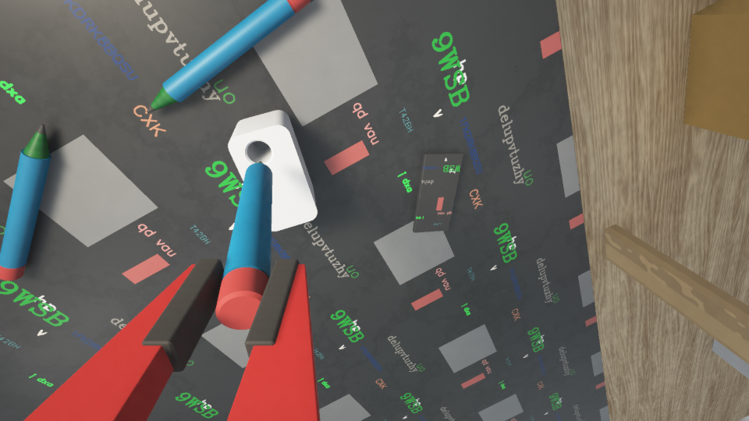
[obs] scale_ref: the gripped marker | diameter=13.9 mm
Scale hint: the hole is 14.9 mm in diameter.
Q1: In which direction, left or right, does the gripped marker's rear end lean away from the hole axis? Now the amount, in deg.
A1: Right, 1°

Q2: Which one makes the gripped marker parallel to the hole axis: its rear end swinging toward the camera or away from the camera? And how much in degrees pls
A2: Away, 2°
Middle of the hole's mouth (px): [259, 153]
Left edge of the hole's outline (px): [246, 150]
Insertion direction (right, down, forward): [-0.22, -0.48, 0.85]
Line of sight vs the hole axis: 20°
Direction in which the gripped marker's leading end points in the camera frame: [-0.24, -0.45, 0.86]
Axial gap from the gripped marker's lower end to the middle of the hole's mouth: 15.4 mm
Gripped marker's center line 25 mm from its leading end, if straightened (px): [257, 179]
